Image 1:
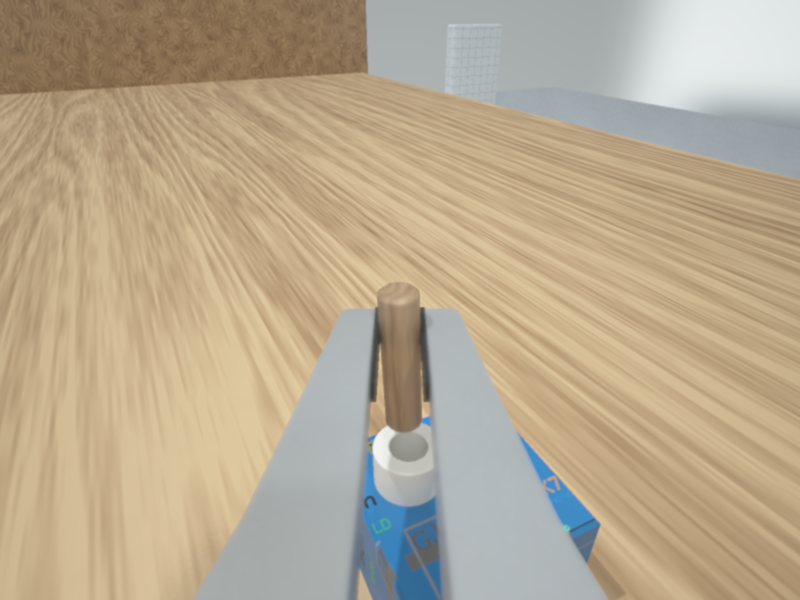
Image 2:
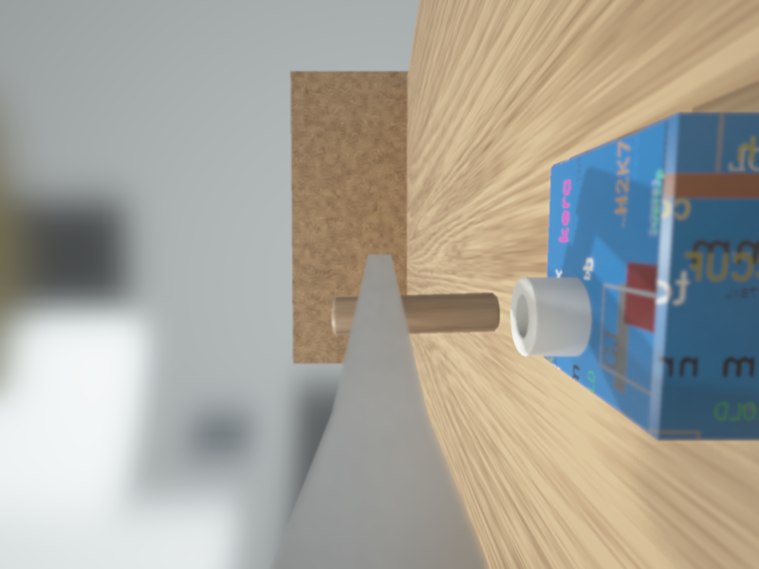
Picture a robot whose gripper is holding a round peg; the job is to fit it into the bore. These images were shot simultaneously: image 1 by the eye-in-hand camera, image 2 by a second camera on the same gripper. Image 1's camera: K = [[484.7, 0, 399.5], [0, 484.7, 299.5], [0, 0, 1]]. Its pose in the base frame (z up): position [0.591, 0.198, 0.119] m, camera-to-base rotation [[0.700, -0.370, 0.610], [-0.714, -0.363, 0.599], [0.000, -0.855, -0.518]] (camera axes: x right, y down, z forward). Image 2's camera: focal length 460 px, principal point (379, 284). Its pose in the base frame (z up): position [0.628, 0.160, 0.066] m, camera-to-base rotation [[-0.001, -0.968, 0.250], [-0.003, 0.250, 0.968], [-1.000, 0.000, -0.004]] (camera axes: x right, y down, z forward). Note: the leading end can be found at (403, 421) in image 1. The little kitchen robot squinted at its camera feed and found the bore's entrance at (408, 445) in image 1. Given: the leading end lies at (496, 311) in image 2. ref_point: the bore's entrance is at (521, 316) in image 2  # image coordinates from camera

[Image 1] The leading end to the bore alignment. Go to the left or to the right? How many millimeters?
1 mm right
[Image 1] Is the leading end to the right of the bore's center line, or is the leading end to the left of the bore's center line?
Left
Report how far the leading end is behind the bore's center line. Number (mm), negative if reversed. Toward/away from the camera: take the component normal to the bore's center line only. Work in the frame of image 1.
+3
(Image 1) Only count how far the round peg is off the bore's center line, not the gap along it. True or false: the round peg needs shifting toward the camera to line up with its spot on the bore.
True
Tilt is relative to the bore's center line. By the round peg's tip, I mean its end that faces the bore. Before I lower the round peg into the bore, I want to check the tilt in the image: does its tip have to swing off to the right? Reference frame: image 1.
No
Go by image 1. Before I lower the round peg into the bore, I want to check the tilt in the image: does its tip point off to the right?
Yes
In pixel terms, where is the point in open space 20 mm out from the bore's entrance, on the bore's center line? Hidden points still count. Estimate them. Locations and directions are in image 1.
(409, 373)
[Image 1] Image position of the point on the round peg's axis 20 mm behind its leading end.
(400, 346)
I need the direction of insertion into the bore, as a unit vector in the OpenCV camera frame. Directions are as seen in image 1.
[0.00, 0.86, 0.52]
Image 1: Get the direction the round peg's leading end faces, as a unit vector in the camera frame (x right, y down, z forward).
[0.04, 0.86, 0.52]
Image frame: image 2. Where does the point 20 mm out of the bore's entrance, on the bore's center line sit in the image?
(418, 316)
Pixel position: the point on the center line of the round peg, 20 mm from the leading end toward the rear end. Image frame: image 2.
(396, 314)
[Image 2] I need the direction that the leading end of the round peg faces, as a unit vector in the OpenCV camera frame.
[1.00, -0.03, -0.02]
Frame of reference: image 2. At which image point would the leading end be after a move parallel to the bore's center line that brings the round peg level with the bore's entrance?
(516, 311)
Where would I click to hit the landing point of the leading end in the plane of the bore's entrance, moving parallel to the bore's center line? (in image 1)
(403, 434)
